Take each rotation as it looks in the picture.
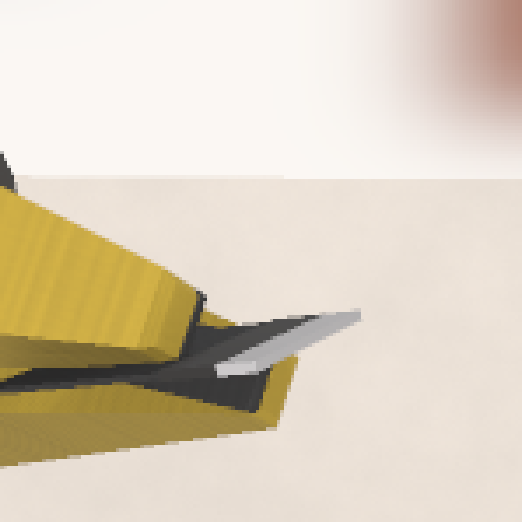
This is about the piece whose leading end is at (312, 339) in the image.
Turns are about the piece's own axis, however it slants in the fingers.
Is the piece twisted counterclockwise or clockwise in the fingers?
Counterclockwise
